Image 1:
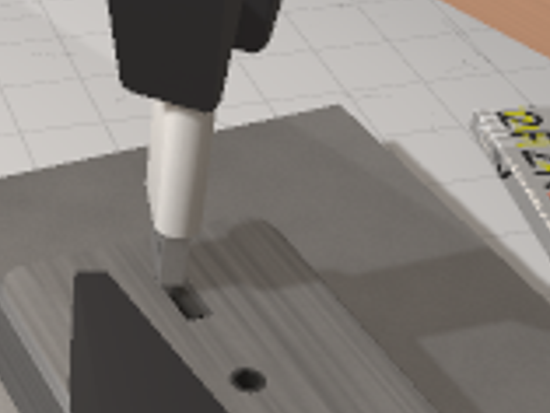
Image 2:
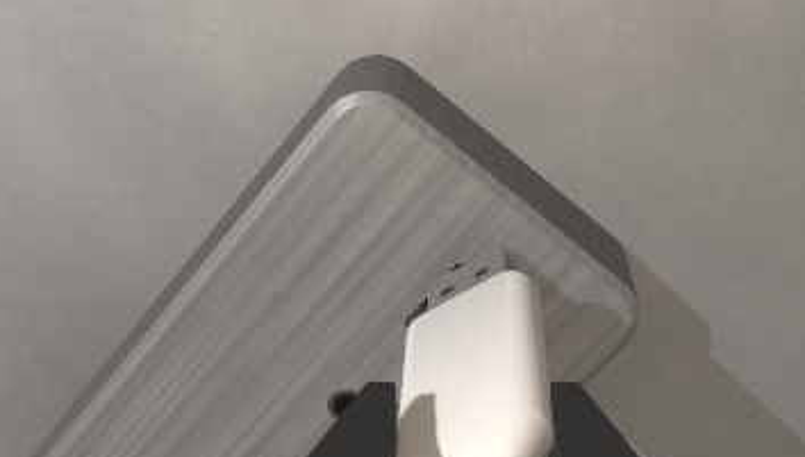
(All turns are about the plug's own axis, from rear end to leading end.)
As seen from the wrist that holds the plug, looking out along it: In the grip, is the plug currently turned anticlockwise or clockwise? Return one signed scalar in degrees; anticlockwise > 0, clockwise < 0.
31
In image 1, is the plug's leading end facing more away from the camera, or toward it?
away
